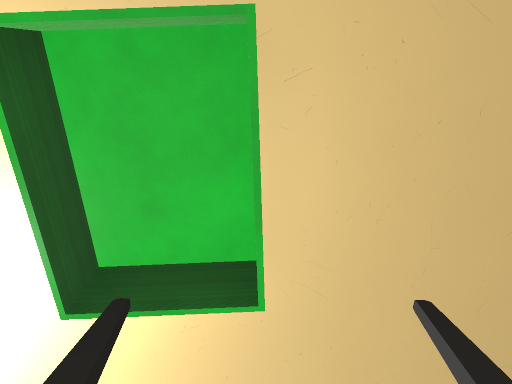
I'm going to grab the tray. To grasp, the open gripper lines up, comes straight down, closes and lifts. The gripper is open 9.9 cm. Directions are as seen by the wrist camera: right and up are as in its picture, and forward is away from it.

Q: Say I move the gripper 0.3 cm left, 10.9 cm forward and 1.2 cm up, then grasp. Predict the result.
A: It's held firmly, and lifts cleanly.
